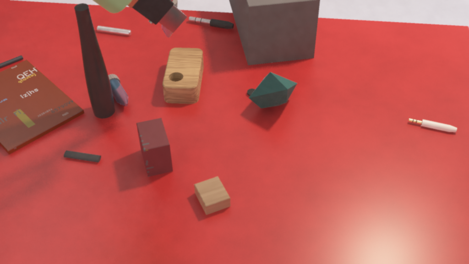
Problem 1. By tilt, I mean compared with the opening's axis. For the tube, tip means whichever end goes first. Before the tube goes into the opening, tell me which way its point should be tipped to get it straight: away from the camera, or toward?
Toward

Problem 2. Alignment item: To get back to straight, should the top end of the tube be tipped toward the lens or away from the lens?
The top end should be tipped 9° away from the lens.

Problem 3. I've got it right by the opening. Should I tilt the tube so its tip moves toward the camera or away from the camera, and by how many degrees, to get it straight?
Tip toward the camera, 9°

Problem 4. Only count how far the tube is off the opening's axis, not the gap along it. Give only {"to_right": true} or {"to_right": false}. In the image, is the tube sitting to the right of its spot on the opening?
{"to_right": false}

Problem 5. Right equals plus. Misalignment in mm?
-3.5 mm

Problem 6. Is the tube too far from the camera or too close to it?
Too close to the camera, by 4.7 mm.

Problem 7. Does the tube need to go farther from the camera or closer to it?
Farther from the camera, by 4.7 mm.
